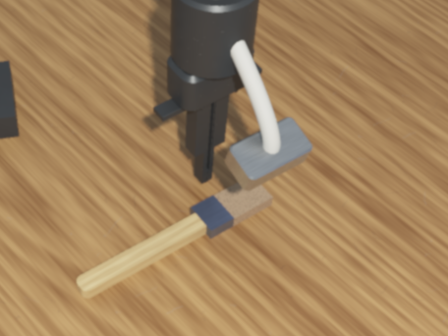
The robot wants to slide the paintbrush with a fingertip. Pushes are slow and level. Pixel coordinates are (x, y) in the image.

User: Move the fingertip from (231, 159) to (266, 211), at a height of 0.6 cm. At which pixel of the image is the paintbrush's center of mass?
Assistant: (187, 230)

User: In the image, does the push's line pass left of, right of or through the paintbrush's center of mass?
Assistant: Right of it

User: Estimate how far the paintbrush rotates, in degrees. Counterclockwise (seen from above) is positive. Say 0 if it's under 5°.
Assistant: -20
